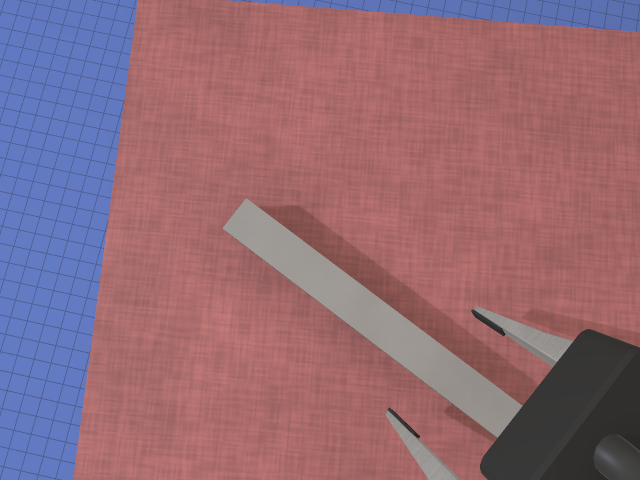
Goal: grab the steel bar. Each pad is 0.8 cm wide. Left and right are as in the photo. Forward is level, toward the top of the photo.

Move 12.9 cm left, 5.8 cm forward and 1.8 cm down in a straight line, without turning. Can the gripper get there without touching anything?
No.
